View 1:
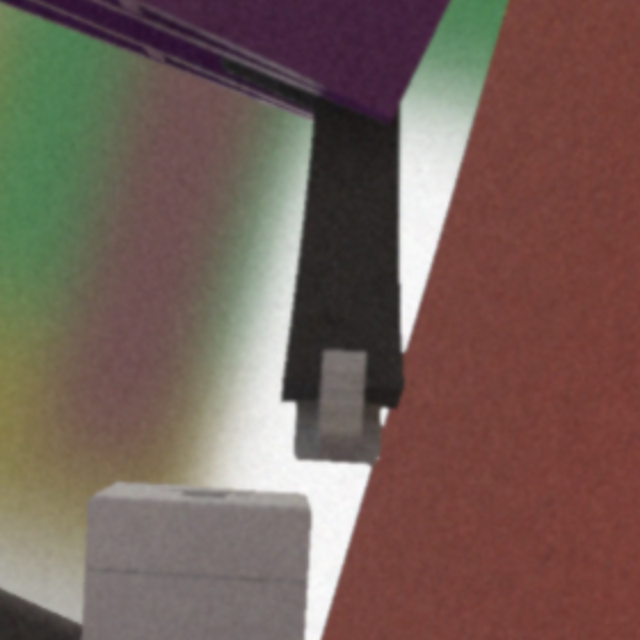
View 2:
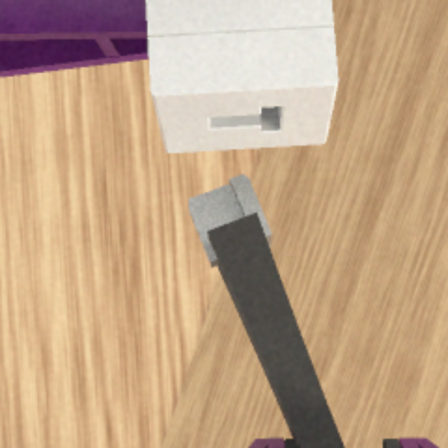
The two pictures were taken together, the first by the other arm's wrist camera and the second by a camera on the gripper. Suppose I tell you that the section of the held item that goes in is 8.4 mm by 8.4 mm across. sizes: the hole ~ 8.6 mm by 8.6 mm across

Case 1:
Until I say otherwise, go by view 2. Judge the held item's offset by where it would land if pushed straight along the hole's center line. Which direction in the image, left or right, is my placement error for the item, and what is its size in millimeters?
Left, 4.2 mm
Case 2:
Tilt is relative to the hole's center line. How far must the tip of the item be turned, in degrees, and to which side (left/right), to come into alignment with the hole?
18 degrees, right
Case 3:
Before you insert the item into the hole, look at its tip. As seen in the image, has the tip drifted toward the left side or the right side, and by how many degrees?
The left side, 18 degrees
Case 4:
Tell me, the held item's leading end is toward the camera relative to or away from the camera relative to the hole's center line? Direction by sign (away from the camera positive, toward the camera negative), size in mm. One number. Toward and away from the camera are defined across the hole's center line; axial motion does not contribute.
12.5
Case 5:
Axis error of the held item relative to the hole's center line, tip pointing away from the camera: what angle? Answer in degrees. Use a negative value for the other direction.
-1
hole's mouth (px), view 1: [205, 493]
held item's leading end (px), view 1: [336, 453]
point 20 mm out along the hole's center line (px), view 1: [215, 291]
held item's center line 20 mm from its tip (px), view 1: [348, 258]
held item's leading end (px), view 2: [216, 192]
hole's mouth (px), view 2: [245, 122]
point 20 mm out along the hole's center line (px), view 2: [256, 285]
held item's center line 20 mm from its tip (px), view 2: [273, 333]
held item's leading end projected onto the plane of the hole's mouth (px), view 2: [214, 156]
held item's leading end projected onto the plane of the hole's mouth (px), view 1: [333, 503]
